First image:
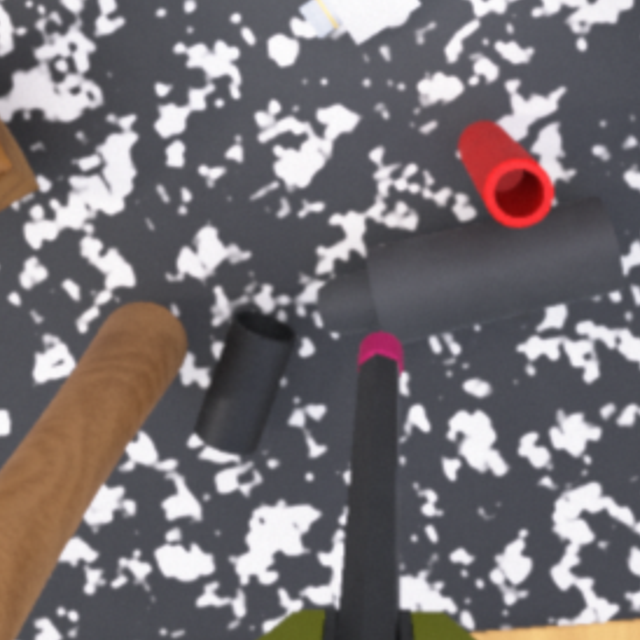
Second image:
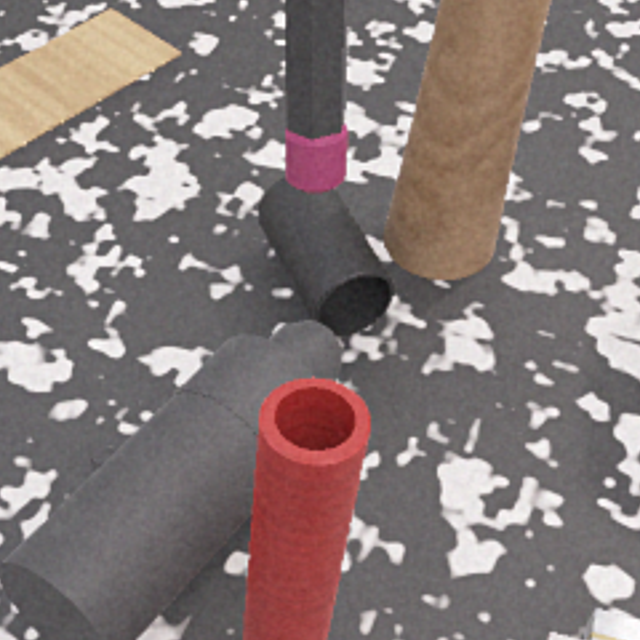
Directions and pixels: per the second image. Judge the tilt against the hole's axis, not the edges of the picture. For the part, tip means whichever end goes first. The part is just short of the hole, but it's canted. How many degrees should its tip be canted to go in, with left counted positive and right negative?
+5.4°
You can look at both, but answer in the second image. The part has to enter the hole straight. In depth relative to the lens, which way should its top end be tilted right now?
Toward the lens
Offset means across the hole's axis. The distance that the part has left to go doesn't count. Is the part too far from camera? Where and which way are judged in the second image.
Yes
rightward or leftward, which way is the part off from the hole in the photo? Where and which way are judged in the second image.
leftward
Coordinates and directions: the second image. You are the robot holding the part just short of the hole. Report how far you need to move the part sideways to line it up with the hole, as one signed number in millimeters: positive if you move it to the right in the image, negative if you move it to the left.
+4 mm
